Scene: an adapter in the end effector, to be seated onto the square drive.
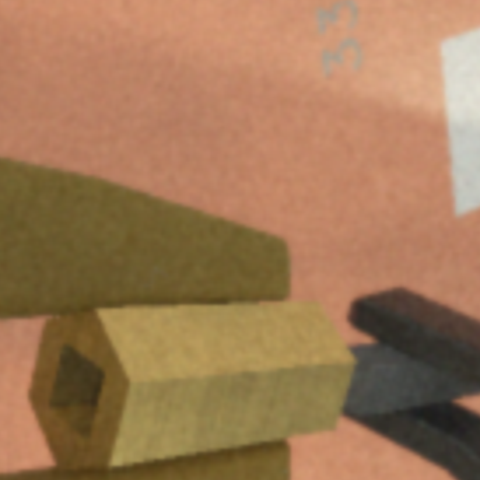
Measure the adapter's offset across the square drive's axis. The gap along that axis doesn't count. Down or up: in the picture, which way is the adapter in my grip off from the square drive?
up

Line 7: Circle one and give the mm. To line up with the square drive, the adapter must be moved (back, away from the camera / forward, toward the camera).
Back, away from the camera, 2.4 mm

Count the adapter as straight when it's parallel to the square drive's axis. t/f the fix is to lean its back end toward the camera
false

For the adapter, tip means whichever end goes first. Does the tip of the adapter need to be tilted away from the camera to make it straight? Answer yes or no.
no
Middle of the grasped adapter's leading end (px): (301, 368)
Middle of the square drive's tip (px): (338, 382)
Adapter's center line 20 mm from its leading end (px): (163, 381)
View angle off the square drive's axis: 47 deg
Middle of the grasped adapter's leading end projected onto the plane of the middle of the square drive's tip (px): (350, 361)
